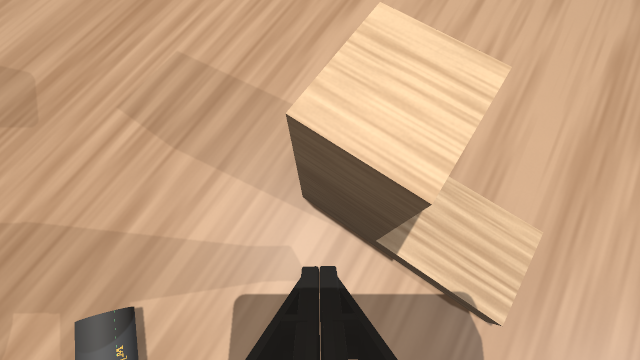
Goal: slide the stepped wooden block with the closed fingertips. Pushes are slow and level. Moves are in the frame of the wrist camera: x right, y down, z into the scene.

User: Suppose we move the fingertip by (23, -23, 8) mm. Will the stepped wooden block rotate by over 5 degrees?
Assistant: Yes
